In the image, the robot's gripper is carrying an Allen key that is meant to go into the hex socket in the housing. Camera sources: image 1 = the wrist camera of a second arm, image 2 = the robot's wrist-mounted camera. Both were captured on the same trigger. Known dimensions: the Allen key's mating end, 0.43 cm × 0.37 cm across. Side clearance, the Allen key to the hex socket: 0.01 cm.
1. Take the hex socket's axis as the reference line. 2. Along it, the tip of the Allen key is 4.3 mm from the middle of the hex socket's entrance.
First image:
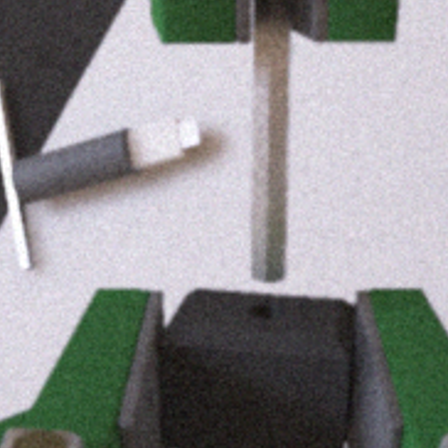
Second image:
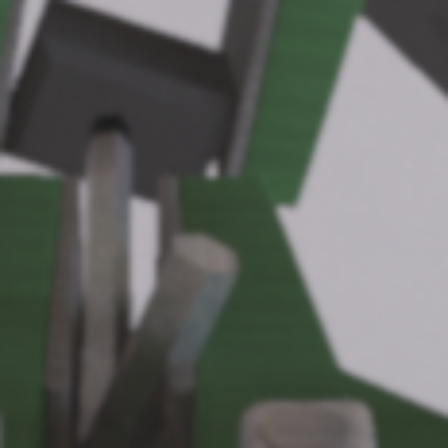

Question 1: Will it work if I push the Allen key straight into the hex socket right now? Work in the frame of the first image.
Yes. It's lined up and straight, so slide it straight in.
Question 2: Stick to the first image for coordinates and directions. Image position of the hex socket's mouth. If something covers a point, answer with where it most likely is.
(267,311)
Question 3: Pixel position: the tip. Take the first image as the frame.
(268,277)
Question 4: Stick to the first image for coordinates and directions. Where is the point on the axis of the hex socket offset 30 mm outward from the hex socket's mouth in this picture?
(270,48)
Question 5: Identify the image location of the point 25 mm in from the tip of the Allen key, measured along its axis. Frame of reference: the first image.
(272,55)
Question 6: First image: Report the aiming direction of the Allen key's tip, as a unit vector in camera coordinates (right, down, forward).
[-0.01, 0.98, 0.19]
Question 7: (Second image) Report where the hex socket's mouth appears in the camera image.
(110,132)
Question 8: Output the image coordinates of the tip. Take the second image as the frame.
(109,149)
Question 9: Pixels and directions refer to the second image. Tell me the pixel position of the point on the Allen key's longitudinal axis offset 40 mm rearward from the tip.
(103,378)
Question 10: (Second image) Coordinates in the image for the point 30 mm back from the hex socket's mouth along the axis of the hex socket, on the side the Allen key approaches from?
(108,280)
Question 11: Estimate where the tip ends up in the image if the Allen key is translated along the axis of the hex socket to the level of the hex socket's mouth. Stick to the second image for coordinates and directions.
(109,132)
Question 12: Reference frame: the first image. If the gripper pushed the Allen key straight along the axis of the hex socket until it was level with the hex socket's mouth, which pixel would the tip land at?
(268,311)
